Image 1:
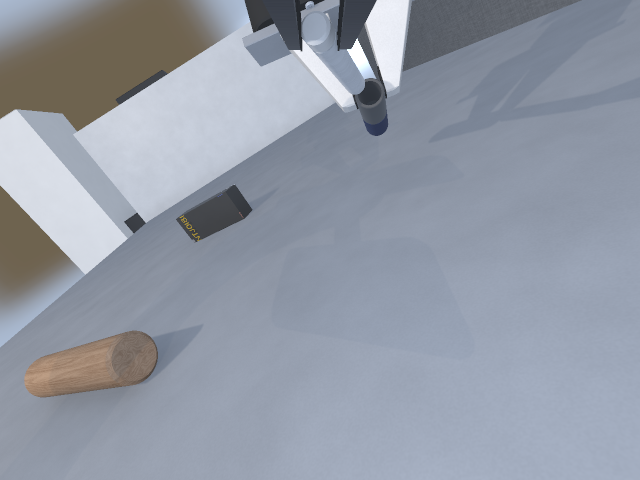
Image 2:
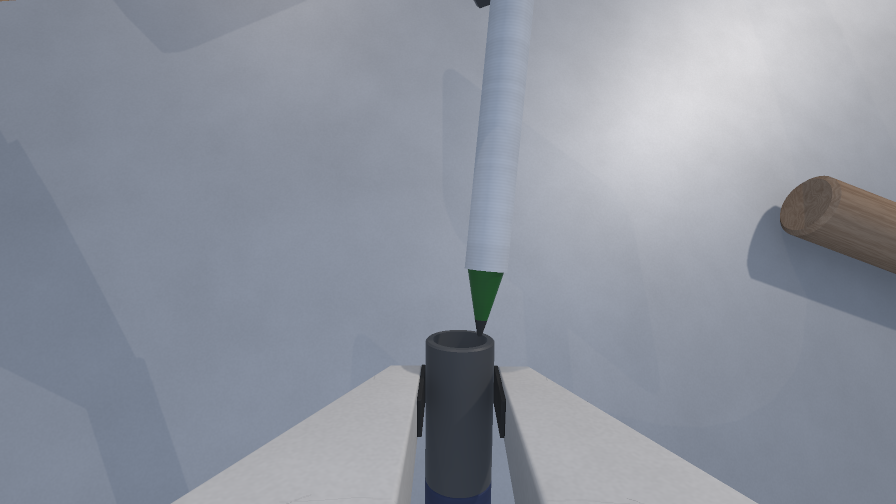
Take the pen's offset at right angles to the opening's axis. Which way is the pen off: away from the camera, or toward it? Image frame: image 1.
away
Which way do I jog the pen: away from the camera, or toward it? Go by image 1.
toward
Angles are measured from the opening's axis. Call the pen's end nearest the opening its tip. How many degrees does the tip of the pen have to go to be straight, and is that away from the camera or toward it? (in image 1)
5°, toward the camera
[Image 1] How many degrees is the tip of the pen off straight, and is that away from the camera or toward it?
5°, away from the camera
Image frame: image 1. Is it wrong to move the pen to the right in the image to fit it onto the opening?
No
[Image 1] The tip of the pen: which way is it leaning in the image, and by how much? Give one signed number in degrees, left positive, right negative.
-5°
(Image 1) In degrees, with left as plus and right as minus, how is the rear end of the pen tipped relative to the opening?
+5°
